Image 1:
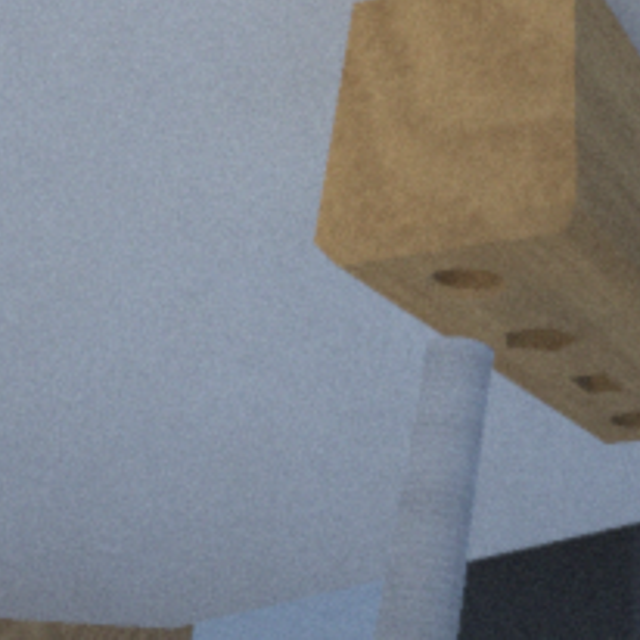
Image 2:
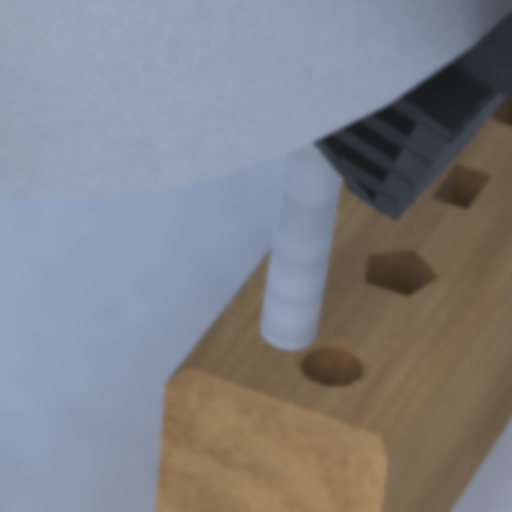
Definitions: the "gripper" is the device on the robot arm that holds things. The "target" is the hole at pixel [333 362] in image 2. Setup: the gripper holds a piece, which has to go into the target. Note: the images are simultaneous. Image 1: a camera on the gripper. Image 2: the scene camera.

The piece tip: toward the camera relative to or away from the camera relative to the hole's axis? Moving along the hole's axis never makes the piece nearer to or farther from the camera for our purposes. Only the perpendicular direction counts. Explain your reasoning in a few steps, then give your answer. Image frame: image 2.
Image 2: tip at (288, 329), hole at (333, 362)
Image 1: tip at (459, 349), hole at (467, 283)
Let g be the gap along the axis, d the offset away from image 2's camera, and s the offset to the right in image 2
s ≈ -4.3 mm
In image 2 it looks 2.5 mm out along the axis: 0.77 g + 0.64 d + 0.01 s = 2.5
In image 1 it looks -0.2 mm across the axis (right is positive): 0.73 d - 0.68 s = -0.2
Solving: g = 6.9 mm, d = -4.3 mm
Answer: toward

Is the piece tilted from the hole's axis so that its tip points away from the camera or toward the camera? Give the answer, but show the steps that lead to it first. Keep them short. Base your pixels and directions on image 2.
Tip at (288, 329)
20 mm back along its center line: (314, 162)
If it were straight, that would be at (307, 148)
The difference has a component of 12.3 px toward the camera
At about 6.95 px/mm, that's 12.3 / 6.95 = 1.8 mm
Its back end leans asin(1.8 / 20) = 5° that way, so its tip points away from the camera
Answer: away

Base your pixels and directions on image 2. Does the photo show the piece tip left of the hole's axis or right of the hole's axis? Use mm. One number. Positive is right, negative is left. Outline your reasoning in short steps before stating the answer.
Tip at (288, 329), hole at (333, 362)
Gap along the axis ≈ 6.8 mm
Pushed straight in, it lands at (282, 387)
Its miss has a component of 47.6 px left
Scale that way ≈ 11.09 px/mm
Offset = 47.6 / 11.09 = 4.3 mm
Answer: -4.3

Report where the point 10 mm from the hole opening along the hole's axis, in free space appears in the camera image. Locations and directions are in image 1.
(458, 420)

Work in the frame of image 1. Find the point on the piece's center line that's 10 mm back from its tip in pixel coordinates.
(435, 508)

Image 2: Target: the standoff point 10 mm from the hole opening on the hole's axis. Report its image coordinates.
(343, 276)

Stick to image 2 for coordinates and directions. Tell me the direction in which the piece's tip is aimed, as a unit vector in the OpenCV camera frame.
[-0.03, 0.70, 0.72]

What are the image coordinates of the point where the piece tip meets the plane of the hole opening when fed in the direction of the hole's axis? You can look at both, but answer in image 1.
(465, 255)

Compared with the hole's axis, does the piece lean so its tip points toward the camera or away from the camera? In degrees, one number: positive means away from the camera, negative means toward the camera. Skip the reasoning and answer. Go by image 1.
+2

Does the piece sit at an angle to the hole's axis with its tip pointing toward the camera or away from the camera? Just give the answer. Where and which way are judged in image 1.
away
